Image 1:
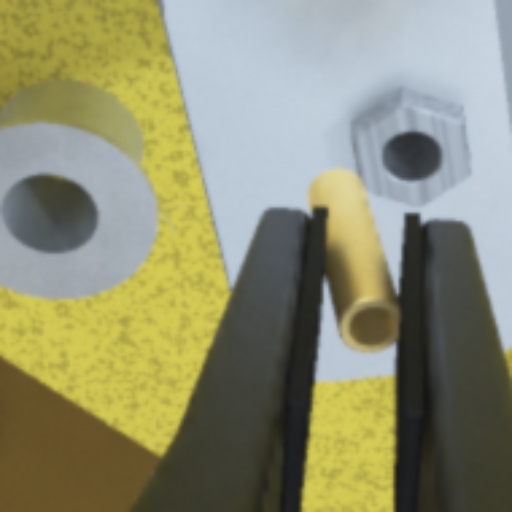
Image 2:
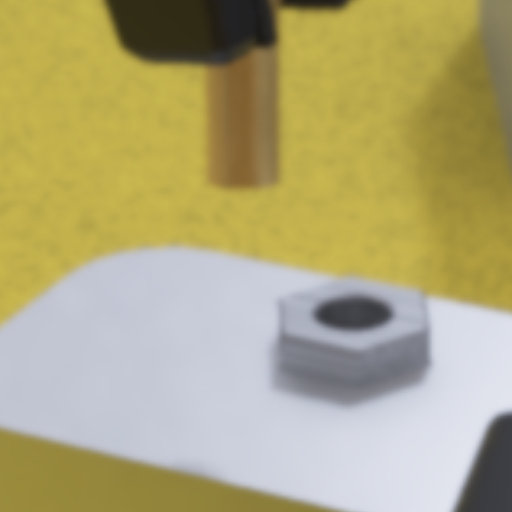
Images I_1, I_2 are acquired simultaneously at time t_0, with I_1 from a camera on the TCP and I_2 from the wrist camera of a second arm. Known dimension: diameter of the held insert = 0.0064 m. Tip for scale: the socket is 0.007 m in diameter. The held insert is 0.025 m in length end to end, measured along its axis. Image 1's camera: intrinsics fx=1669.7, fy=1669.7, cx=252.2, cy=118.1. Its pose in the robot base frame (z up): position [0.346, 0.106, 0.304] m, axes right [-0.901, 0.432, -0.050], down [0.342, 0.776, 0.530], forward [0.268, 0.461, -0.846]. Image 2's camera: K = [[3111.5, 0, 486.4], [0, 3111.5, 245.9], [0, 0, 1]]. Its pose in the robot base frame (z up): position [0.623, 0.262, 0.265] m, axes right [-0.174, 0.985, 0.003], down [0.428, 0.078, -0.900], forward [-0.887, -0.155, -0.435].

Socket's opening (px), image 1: (411, 158)
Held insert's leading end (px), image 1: (336, 194)
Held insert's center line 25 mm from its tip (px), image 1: (371, 325)
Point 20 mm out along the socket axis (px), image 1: (417, 260)
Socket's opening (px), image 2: (353, 312)
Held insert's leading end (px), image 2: (243, 180)
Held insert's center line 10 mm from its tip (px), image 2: (242, 65)
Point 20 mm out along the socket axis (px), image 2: (350, 104)
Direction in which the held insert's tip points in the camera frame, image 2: [-0.01, 0.96, 0.28]
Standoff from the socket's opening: 0.0148 m
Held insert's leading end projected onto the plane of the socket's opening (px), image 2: (248, 335)
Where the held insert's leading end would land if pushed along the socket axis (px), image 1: (337, 121)
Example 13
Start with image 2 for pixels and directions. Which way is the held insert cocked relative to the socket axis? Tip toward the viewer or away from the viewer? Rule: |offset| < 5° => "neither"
Toward
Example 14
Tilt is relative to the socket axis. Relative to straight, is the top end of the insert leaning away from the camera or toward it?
It leans 9 degrees away from the camera.
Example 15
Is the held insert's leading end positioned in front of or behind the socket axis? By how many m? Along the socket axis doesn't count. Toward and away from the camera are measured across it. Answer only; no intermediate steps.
In front, 0.0038 m
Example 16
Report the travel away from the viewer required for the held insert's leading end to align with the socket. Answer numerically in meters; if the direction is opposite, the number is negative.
0.0038
